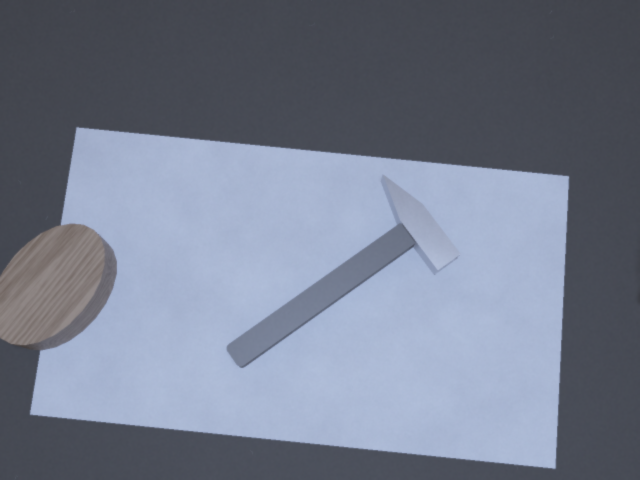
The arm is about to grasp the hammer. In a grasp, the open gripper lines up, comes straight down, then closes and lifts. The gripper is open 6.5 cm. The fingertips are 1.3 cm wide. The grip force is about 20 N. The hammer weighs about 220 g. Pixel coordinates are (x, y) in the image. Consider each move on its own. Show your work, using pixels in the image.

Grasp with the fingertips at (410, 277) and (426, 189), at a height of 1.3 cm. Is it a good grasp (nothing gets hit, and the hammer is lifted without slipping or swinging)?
Way in: clear.
The fingers overlap it by 0.7 cm from their tips.
Width at the pads: 3.6 cm
Once gripped, the pads press on it about 30° from head-on.
Weight: about 220 g
Center of mass: (409, 236), 0.8 cm horizontally from the middle of where it's gripped
The pads can hold that.
Answer: Yes

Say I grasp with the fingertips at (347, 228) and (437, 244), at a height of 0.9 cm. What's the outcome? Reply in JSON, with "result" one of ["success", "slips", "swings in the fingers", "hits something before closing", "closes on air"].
Way in: a finger hits the hammer at (443, 233).
Answer: {"result": "hits something before closing"}

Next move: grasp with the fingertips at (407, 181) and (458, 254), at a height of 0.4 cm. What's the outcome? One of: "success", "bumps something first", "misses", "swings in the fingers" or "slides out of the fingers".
Way in: a finger hits the hammer at (456, 254).
Answer: bumps something first
